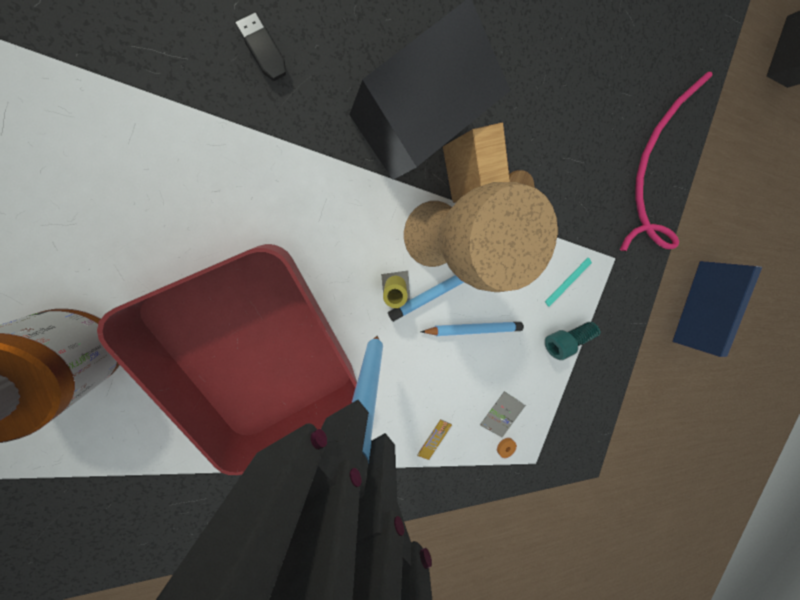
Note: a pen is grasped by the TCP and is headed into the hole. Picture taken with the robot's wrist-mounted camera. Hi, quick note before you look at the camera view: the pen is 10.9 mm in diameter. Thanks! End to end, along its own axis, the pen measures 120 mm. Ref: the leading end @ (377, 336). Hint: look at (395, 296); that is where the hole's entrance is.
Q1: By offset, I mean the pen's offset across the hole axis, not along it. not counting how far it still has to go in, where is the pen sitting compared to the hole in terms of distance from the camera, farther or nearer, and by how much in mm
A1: farther, 23 mm
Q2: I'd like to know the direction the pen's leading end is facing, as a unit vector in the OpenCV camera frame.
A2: [0.00, -0.28, 0.96]
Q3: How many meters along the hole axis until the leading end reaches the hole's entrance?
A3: Unclear from this far: about 0.025 to 0.048 m. A closer look would settle it.
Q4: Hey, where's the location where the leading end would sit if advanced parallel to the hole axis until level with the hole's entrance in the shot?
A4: (379, 321)
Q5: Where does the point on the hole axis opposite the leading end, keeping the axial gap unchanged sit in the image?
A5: (394, 307)
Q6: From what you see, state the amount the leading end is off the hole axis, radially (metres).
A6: 0.025 m
